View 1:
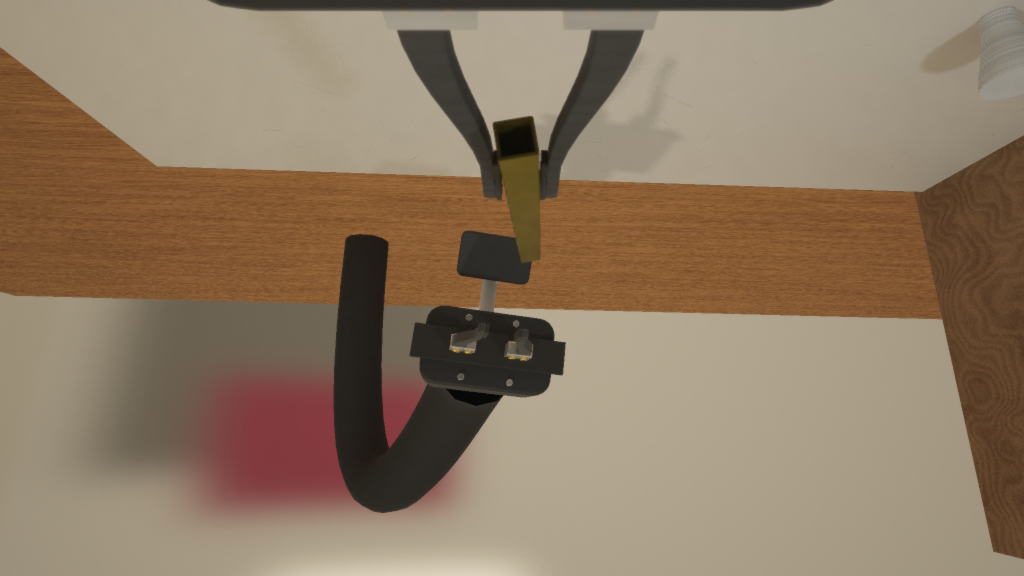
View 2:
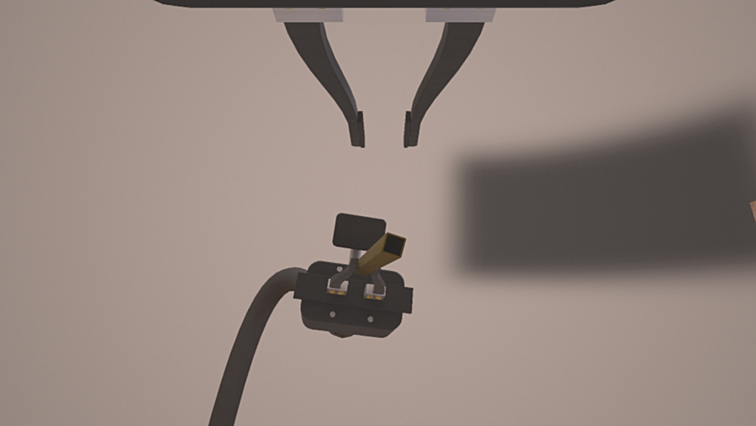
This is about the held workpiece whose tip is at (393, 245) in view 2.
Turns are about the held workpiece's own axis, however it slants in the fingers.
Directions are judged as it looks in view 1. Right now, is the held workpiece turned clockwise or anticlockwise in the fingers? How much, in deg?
anticlockwise, 8.9°
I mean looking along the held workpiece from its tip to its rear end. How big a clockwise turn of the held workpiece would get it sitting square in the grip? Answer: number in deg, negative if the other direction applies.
-8.9
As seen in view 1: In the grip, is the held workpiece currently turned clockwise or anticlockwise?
anticlockwise
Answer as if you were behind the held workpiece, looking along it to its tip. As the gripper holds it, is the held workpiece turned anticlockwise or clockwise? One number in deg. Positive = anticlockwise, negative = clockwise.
8.9
